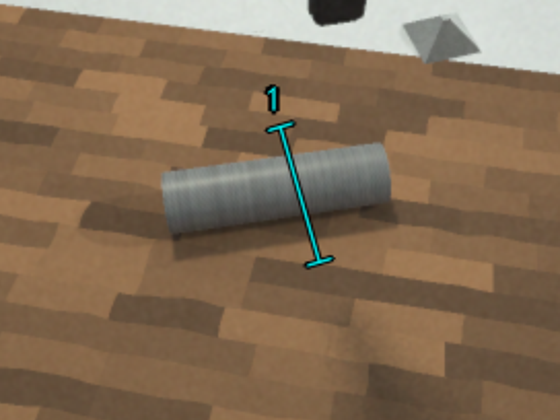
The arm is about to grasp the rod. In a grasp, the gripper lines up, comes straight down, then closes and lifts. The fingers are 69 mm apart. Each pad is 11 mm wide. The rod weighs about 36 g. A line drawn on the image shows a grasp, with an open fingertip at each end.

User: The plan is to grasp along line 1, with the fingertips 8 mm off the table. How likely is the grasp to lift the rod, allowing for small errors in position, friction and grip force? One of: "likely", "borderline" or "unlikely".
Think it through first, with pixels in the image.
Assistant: Open fingertips: [280, 127] and [319, 262]
Way in: clear.
The fingers overlap it by 16 mm from their tips.
Width at the pads: 24 mm
Once gripped, the pads press on it head-on.
Weight: about 36 g
Center of mass: [276, 187], 9 mm horizontally from the middle of where it's gripped
The pads can hold that.
Answer: likely
